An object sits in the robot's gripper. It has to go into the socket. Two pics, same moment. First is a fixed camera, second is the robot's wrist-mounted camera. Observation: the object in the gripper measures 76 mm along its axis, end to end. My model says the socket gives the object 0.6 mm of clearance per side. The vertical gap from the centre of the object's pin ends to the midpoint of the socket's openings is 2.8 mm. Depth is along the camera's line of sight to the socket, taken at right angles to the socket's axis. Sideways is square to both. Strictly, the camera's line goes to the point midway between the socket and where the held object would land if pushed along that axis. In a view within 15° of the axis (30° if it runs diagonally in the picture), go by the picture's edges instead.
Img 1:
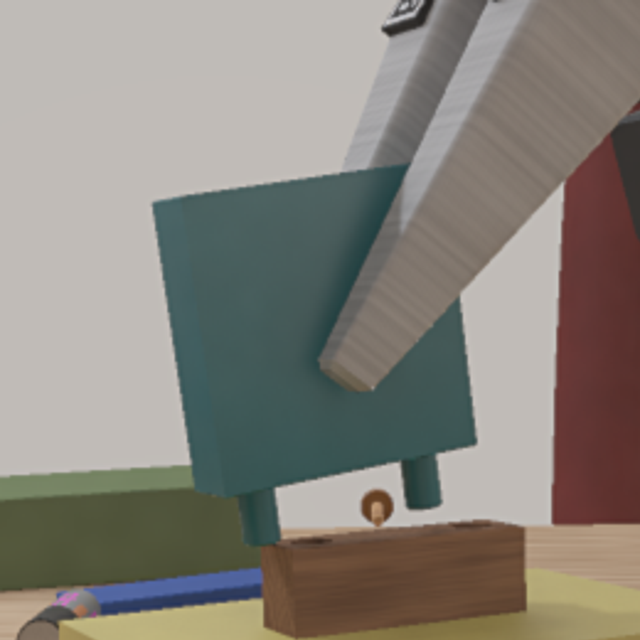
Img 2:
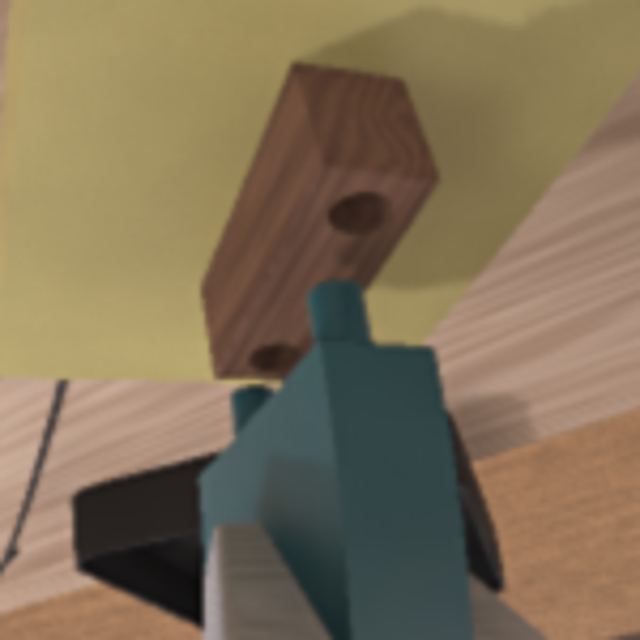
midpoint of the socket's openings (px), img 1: x=393, y=533
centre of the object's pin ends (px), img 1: x=345, y=525
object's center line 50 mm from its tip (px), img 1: x=314, y=300
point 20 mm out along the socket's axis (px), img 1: x=390, y=444
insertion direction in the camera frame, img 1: [0.04, 0.99, 0.15]
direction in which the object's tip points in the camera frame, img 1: [0.15, 0.97, 0.20]
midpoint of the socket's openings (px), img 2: x=313, y=293
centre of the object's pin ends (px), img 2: x=289, y=346
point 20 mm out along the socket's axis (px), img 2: x=337, y=409
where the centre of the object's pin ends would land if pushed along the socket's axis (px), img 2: x=286, y=331
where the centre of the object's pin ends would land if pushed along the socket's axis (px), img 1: x=345, y=537
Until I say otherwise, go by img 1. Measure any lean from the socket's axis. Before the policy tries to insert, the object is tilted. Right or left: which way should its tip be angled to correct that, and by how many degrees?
Left, 6 degrees
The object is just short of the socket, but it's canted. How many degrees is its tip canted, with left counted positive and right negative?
-6°
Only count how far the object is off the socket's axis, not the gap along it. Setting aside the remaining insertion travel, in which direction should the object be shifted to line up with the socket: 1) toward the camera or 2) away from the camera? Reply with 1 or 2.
2
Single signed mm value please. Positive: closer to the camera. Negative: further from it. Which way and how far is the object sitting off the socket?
5
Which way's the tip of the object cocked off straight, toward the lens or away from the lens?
Away
